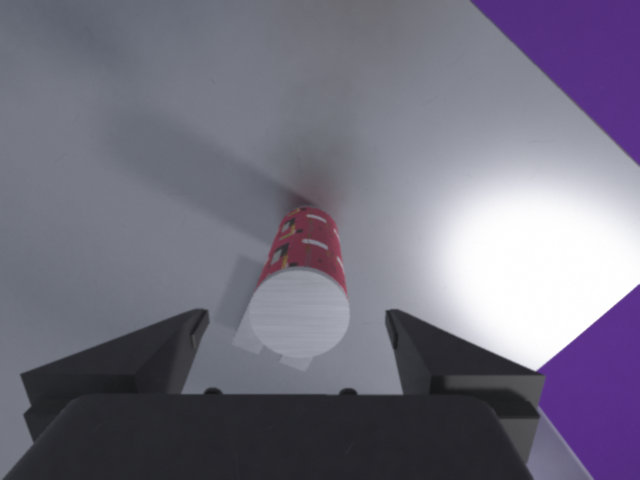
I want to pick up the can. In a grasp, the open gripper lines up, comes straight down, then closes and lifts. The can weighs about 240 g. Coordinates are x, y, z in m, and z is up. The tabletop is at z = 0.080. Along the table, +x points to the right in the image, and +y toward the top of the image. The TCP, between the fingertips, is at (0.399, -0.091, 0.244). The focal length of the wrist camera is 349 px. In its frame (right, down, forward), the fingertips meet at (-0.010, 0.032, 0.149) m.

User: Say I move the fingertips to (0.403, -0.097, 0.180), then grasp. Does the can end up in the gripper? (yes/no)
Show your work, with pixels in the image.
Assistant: Open fingertips: (249, 266) and (373, 267)
Their height above the table: 0.100 m
Way in: clear.
The fingers overlap it by 0.034 m from their tips.
Width at the pads: 0.049 m
Once gripped, the pads press on it about 15° from head-on.
Weight: about 240 g
Center of mass: (304, 264), 0.013 m horizontally from the middle of where it's gripped
The pads can hold that.
Answer: yes

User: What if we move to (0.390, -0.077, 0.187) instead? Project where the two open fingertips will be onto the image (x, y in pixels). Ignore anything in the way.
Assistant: (221, 239) and (353, 239)

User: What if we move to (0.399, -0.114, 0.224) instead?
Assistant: (226, 333) and (374, 333)

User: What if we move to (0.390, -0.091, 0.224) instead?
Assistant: (203, 292) and (359, 292)
